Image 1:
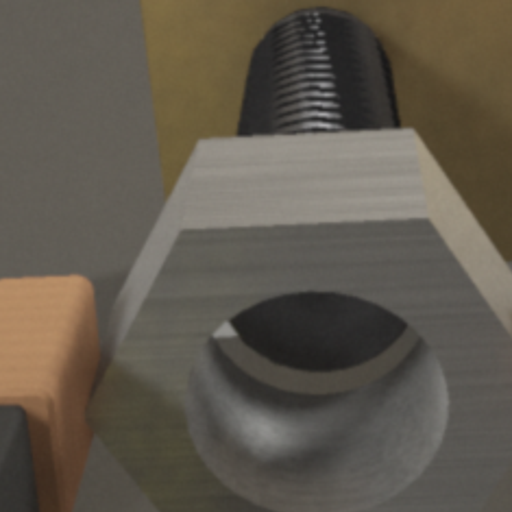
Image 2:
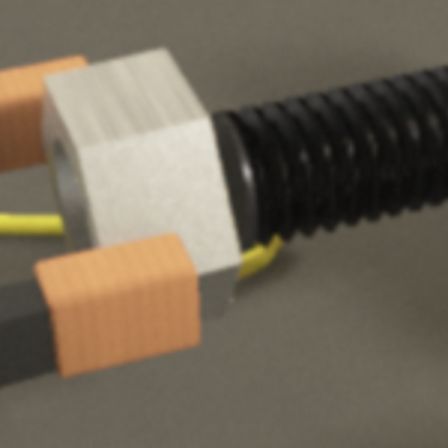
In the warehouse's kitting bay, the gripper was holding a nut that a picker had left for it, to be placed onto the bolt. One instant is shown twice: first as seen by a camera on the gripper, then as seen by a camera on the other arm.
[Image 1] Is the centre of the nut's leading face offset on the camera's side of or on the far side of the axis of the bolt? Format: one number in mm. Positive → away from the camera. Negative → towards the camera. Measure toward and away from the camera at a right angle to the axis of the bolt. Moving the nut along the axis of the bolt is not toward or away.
-1.1
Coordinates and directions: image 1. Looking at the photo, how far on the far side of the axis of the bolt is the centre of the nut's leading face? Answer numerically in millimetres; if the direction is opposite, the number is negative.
-1.1
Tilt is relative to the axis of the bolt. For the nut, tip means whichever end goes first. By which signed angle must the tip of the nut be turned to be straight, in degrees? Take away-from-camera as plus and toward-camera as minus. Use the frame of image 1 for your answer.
+2°
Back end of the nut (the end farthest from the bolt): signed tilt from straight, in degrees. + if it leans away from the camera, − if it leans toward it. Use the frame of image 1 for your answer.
2°
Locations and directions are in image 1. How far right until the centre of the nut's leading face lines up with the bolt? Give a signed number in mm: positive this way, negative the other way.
0.3
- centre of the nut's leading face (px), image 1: (316, 296)
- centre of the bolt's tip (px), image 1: (318, 284)
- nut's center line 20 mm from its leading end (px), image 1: (316, 405)
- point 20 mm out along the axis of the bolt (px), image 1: (318, 381)
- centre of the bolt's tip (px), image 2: (224, 183)
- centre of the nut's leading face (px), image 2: (196, 183)
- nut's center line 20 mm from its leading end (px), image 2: (77, 213)
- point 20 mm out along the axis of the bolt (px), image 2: (105, 209)
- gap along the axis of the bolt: 4.6 mm
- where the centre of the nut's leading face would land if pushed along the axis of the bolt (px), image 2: (223, 177)
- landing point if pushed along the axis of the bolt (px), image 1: (316, 276)
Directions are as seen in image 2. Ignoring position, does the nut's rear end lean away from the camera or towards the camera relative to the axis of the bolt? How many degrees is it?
away, 1°
